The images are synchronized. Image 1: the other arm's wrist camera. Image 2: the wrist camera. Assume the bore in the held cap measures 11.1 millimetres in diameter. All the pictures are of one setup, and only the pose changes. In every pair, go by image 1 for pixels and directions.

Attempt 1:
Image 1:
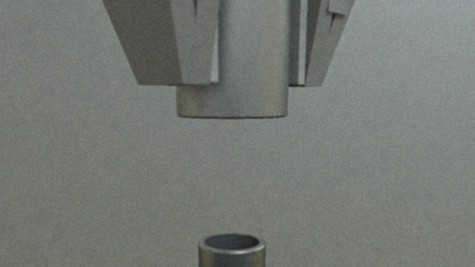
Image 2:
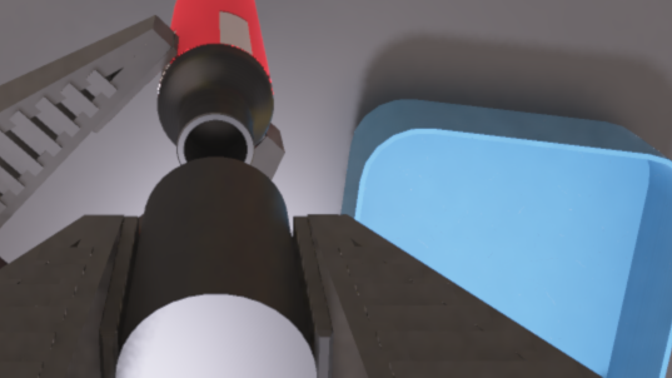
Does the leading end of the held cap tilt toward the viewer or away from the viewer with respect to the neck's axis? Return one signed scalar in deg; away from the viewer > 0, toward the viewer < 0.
0
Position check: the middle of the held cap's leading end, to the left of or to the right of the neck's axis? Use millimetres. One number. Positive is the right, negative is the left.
0.0
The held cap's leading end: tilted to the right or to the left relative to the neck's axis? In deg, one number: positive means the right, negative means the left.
0
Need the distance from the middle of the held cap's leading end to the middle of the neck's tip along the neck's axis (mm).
18.8 mm

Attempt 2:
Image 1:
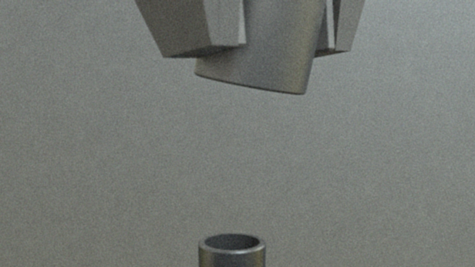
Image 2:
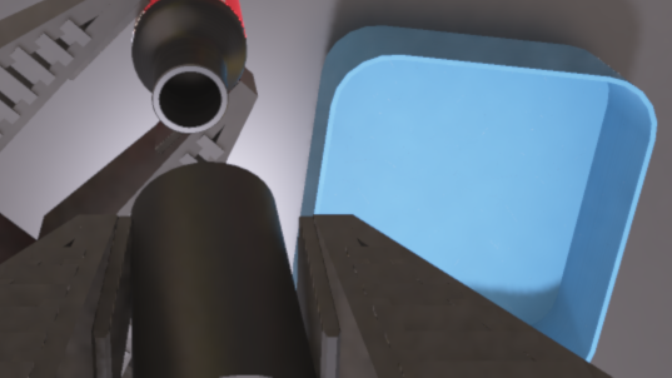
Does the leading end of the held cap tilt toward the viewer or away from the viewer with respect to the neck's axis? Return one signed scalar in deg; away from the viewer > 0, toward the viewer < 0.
5
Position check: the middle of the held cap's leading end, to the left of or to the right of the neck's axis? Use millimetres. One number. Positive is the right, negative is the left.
2.5
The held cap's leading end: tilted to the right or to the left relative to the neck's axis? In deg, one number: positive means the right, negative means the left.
-10
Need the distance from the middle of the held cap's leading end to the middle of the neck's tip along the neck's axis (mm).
23.2 mm
